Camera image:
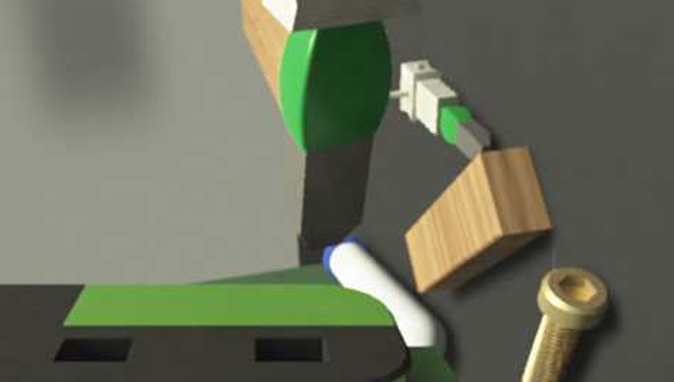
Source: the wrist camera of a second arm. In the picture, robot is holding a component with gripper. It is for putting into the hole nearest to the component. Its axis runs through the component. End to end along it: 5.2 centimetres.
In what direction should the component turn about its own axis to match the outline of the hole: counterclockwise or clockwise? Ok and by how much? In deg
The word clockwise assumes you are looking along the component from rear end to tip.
19 degrees clockwise
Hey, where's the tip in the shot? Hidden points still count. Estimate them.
(319,241)
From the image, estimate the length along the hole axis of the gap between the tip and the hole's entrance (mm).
12.3
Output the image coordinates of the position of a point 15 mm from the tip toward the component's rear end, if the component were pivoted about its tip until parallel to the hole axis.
(324,96)
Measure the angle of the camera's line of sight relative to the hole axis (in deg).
62
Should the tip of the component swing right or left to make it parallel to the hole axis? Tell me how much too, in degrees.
2 degrees right
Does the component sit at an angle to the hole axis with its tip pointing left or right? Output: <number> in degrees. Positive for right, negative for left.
-2
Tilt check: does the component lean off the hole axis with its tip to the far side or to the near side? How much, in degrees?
21 degrees to the far side
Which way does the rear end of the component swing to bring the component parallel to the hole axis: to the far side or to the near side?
far side
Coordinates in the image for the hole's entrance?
(290,349)
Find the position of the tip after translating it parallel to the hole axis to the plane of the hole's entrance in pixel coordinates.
(316,347)
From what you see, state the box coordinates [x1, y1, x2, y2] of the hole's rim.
[255, 337, 328, 361]
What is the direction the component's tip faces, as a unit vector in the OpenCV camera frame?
[-0.01, 0.79, 0.62]
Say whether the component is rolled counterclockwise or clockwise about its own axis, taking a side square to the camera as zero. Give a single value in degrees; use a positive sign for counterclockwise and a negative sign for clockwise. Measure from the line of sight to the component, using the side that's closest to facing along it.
+27
